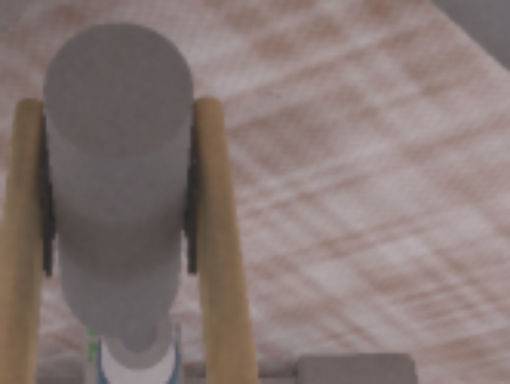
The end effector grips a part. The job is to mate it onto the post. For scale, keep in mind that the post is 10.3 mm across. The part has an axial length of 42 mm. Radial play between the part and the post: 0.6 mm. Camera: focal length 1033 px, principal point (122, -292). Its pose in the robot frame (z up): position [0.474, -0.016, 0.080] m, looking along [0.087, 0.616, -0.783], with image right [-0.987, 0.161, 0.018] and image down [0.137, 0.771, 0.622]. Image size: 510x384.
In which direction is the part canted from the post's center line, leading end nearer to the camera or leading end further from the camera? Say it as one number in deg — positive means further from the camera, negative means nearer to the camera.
0
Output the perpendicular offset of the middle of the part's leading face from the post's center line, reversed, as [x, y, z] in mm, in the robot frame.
[-2.3, 0.4, 0.6]
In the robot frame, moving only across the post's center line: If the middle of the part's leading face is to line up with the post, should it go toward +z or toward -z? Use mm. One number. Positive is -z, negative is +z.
-0.6
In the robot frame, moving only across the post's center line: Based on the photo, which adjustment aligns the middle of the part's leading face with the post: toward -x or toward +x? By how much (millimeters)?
-x, 2.3 mm
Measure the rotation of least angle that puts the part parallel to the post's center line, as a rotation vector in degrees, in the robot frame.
[0, 0, 0]
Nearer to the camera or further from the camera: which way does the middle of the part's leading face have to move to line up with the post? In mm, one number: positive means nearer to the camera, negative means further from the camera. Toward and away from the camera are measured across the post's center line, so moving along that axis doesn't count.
+0.6
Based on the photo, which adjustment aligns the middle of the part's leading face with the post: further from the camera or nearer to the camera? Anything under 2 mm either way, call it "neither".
neither
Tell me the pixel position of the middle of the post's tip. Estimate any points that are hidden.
(138, 314)
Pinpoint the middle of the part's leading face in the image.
(120, 273)
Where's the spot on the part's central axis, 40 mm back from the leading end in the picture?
(118, 97)
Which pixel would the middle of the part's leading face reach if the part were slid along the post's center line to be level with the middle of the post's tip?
(120, 310)
